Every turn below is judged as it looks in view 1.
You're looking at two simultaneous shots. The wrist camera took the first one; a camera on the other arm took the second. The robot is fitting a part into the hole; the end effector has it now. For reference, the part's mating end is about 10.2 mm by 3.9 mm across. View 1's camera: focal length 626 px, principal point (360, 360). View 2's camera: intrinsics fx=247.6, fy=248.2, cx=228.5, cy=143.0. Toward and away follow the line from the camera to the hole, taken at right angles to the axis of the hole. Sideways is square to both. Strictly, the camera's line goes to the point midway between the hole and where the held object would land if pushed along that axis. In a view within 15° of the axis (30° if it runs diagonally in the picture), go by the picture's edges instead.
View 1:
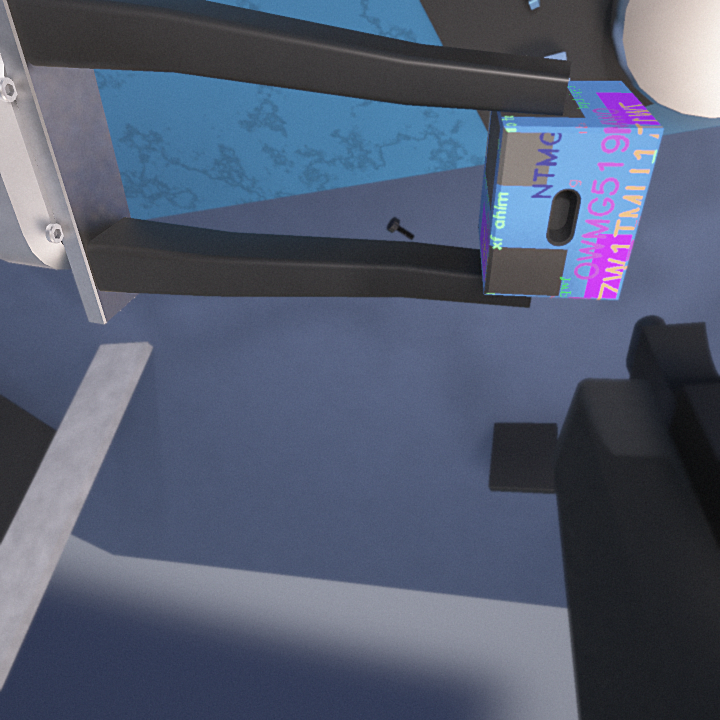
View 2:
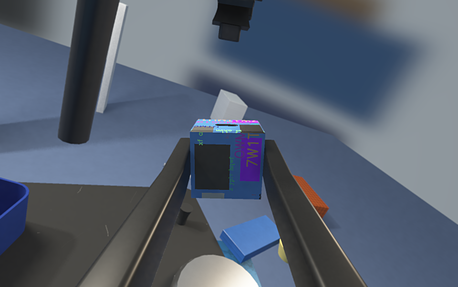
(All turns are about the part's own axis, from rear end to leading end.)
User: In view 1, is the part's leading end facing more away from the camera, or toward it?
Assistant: Away
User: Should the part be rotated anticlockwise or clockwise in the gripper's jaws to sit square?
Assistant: Clockwise
